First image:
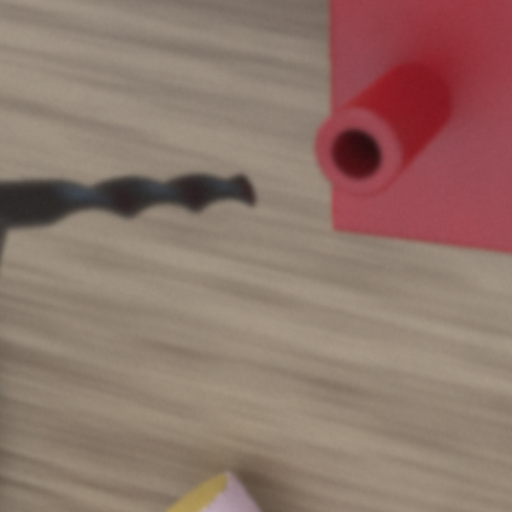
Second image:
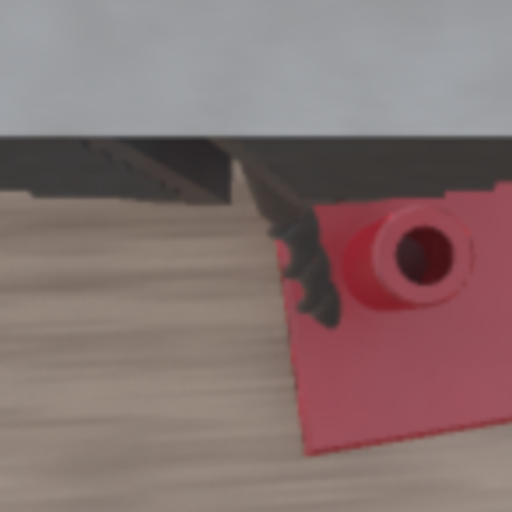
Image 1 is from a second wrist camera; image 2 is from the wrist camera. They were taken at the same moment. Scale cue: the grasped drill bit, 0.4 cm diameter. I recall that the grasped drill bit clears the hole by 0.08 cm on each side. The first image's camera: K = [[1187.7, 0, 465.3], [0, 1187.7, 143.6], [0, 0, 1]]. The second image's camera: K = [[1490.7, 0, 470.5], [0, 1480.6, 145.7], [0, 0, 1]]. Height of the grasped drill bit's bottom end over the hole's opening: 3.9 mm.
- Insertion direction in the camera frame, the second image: [-0.23, 0.13, 0.96]
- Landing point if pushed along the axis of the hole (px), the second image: [316, 313]
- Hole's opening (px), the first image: [356, 154]
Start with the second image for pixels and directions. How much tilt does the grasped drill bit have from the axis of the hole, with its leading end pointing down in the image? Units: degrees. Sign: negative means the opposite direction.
15
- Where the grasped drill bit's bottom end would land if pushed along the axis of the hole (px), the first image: [262, 178]
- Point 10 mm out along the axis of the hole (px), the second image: [448, 248]
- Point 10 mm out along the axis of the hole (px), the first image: [321, 186]
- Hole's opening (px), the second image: [425, 255]
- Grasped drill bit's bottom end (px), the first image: [246, 190]
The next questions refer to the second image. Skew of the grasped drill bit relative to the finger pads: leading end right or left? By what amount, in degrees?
0°
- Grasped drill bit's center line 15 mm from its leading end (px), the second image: [304, 260]
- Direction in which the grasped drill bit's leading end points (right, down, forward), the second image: [0.00, 0.38, 0.92]
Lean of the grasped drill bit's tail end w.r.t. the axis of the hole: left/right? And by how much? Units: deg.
13° left
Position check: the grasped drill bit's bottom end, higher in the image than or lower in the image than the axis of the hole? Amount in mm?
5.5 mm lower
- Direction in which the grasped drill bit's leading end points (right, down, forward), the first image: [0.41, 0.00, 0.91]
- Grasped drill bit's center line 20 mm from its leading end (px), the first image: [116, 198]
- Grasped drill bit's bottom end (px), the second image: [321, 312]
